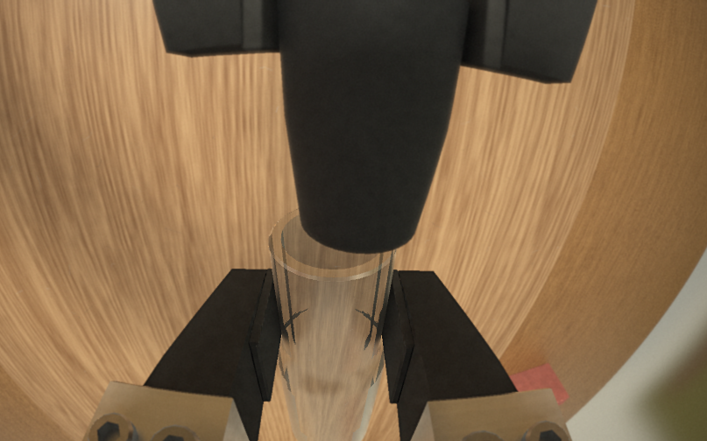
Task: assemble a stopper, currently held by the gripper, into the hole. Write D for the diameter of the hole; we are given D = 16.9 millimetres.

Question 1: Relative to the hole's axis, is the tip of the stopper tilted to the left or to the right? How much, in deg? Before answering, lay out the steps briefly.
Tip at [358, 218]
20 mm back along its center line: [370, 41]
If it were straight, that would be at [365, 42]
The difference has a component of 6.1 px to the right
At about 10.72 px/mm, that's 6.1 / 10.72 = 0.6 mm
Its tail end leans asin(0.6 / 20) = 2° that way, so its tip points to the left
Final answer: Left, 2 degrees
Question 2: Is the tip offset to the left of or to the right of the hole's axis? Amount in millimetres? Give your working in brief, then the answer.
Tip at [358, 218], hole at [333, 234]
Gap along the axis ≈ 10.6 mm
Pushed straight in, it lands at [354, 282]
Its miss has a component of 23.0 px to the right
Scale that way ≈ 6.7 px/mm
Offset = 23.0 / 6.7 = 3.4 mm
Final answer: Right, 3.4 mm
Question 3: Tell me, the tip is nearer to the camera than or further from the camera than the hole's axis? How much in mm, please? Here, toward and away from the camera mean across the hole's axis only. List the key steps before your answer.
Tip at [358, 218], hole at [333, 234]
Gap along the axis ≈ 10.6 mm
Pushed straight in, it lands at [354, 282]
Its miss has a component of 47.3 px nearer to the camera
Scale that way ≈ 4.3 px/mm
Offset = 47.3 / 4.3 = 11.0 mm
Final answer: Nearer, 11.0 mm
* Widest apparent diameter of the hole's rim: 104 px
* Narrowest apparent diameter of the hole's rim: 62 px
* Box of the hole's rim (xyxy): [280, 207, 385, 269]
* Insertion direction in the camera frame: [0.03, 0.76, 0.65]
